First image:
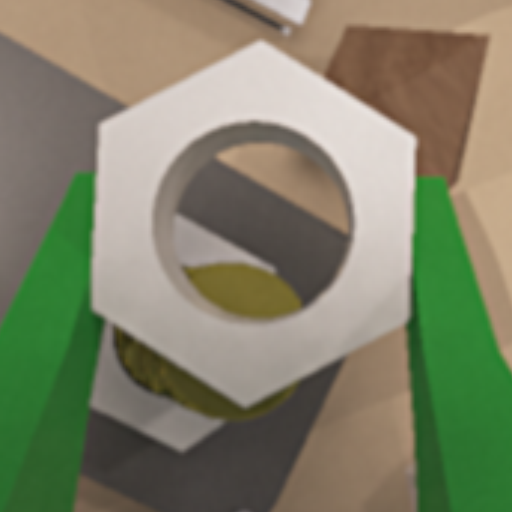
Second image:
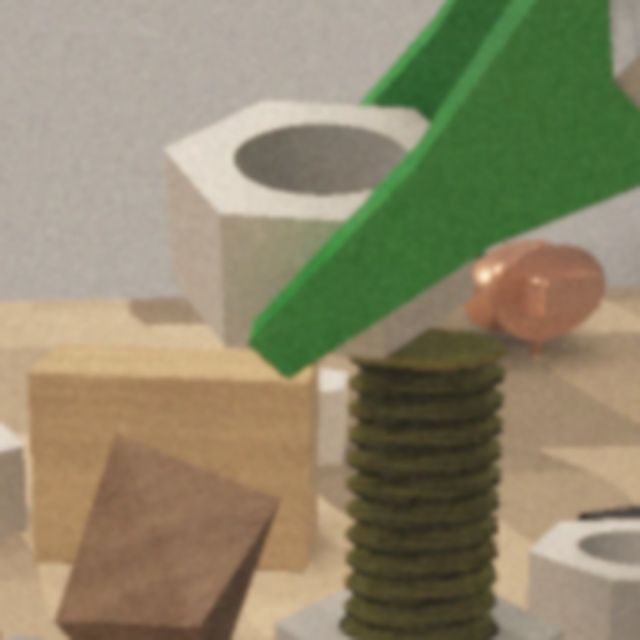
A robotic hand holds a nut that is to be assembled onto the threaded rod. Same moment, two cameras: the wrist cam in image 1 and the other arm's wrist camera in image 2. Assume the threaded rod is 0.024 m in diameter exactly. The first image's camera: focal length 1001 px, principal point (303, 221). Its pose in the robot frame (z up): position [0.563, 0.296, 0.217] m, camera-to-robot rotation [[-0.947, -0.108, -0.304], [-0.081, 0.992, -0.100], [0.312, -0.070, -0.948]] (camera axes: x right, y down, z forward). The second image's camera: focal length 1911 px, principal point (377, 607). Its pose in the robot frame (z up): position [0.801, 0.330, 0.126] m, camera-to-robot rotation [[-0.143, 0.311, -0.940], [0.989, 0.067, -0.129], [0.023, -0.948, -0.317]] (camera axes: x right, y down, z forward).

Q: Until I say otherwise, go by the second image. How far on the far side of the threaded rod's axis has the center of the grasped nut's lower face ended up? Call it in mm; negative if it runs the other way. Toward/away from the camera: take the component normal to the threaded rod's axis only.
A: 2.5
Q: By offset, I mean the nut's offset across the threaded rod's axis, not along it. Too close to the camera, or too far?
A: Too far.
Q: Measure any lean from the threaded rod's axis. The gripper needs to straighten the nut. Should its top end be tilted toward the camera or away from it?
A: away
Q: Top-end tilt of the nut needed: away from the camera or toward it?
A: The top end needs tilting 18° away from the camera.
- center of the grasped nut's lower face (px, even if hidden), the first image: (260, 230)
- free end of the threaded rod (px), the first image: (237, 341)
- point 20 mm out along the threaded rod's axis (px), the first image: (276, 348)
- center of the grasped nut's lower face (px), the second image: (321, 289)
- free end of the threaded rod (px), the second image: (428, 341)
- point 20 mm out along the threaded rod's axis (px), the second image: (432, 202)
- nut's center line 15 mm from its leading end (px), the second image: (321, 194)
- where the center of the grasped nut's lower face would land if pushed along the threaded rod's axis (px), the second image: (320, 335)
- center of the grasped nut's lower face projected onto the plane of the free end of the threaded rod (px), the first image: (248, 233)
